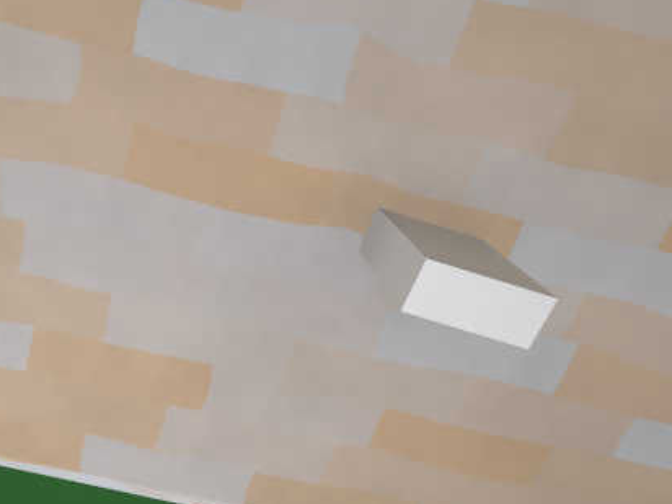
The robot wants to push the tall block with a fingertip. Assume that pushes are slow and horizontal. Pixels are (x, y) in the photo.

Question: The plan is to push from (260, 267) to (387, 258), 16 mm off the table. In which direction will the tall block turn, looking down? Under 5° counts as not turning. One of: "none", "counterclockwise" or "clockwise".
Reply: none
